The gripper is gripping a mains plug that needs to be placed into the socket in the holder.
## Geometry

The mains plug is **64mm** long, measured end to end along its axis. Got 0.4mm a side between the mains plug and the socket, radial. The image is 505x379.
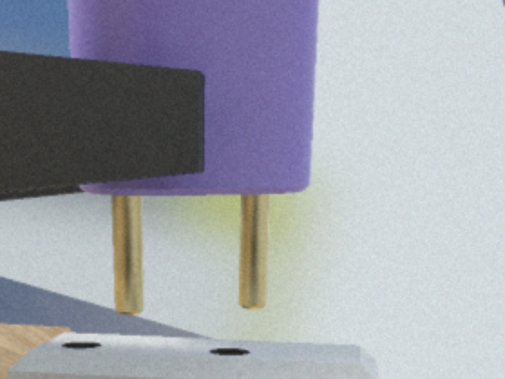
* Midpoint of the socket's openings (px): (154, 348)
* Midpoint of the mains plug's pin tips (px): (192, 309)
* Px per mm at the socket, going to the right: 8.0
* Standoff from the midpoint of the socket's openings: 1.8 mm
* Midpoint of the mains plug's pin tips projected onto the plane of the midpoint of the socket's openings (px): (191, 321)
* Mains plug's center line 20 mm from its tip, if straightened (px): (193, 169)
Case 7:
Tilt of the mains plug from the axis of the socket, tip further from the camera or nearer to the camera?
Further
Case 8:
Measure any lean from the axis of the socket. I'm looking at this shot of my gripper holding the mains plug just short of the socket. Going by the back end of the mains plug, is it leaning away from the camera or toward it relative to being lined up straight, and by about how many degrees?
Toward the camera, 3°
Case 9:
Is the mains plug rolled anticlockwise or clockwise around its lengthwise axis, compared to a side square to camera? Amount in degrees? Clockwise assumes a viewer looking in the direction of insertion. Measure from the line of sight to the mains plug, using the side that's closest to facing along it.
13° anticlockwise
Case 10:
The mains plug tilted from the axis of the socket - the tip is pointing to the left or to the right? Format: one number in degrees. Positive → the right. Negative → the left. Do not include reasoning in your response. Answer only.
1
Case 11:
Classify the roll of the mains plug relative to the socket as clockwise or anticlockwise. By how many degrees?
23° anticlockwise
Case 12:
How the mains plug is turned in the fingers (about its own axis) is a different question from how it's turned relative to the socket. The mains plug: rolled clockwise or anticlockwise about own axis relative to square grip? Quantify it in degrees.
23° anticlockwise
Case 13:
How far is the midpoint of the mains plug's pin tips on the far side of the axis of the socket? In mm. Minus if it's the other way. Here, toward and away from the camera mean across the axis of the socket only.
22.3
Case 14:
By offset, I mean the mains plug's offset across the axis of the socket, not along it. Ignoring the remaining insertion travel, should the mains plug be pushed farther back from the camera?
No.
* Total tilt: 3°
